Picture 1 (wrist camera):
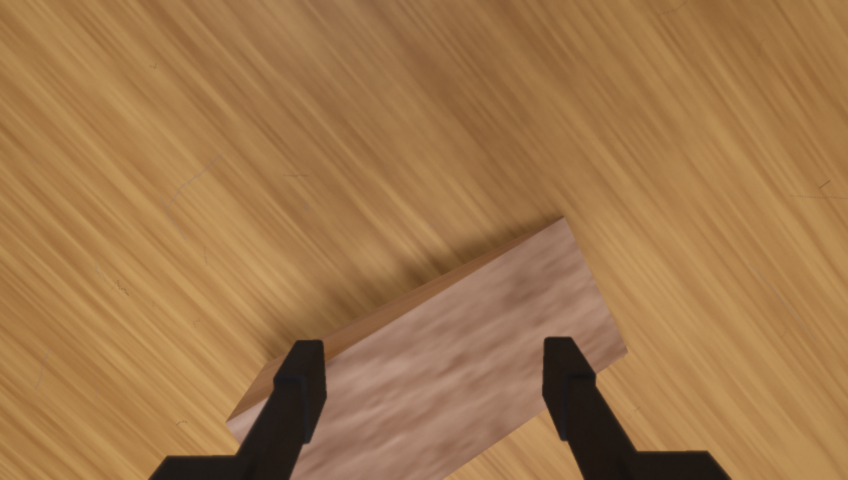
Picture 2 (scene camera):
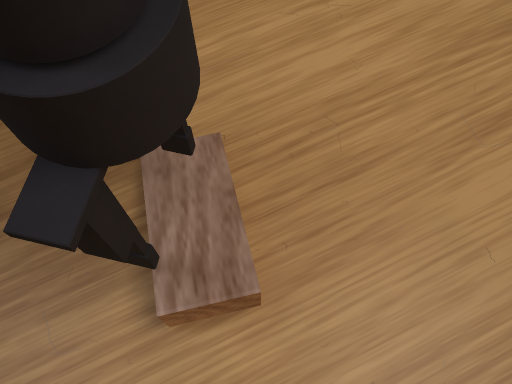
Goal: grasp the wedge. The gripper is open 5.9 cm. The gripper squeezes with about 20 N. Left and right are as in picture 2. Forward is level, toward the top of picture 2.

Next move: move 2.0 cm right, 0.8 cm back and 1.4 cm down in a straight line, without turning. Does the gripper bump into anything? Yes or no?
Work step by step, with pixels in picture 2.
Path of the gripper's tip: [161, 200] to [200, 222]
Height above the table: 3.8 cm to 2.4 cm
After 1.1 cm, a finger hits the wedge at [173, 277].
Answer: Yes
